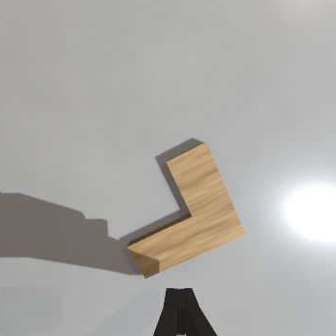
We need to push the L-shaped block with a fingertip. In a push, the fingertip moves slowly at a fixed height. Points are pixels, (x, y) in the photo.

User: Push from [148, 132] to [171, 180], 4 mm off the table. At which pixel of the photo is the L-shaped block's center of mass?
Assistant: [189, 219]

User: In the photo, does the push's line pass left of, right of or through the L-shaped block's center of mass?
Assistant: Through it

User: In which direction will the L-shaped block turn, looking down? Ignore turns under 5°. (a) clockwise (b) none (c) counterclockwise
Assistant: b
